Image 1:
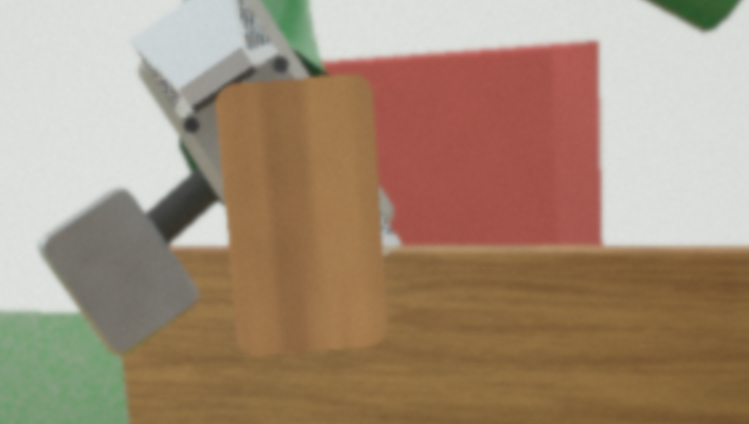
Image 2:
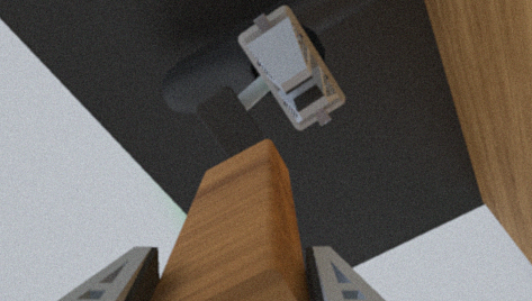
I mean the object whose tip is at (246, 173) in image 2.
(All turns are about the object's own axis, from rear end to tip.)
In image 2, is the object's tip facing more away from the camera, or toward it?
Away
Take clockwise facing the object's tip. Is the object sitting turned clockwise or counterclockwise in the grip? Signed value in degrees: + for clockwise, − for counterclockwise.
29
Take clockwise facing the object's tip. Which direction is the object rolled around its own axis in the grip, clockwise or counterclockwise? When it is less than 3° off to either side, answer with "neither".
Clockwise
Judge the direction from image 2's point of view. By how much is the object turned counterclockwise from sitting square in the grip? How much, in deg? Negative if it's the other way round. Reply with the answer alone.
29
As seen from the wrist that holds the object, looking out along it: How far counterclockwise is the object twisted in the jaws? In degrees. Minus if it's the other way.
29
